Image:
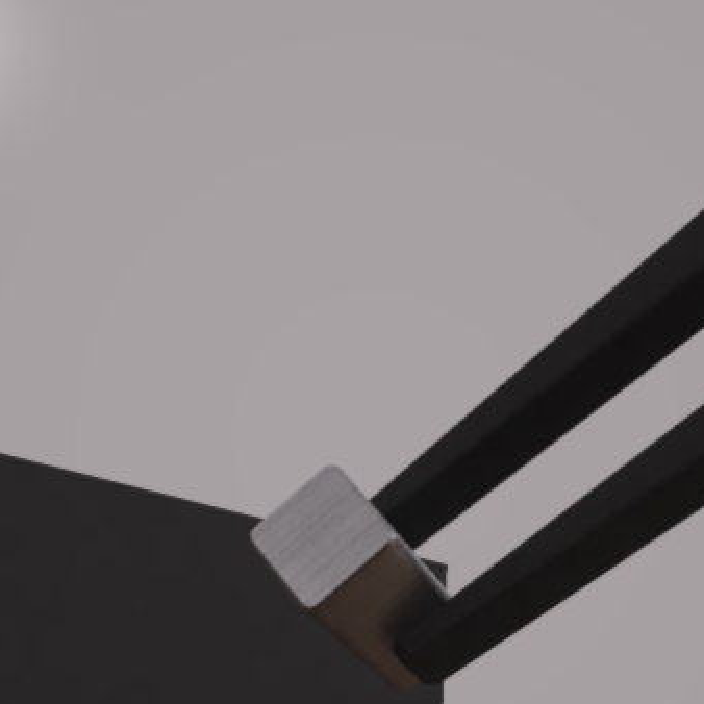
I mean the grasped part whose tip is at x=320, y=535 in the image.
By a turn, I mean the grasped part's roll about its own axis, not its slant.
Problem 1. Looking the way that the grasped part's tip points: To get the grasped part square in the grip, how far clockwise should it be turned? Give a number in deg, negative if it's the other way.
-4
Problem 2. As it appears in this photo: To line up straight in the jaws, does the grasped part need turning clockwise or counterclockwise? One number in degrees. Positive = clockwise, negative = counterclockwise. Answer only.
4
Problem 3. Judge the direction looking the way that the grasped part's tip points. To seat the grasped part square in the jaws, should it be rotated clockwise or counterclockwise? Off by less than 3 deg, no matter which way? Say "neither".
Counterclockwise
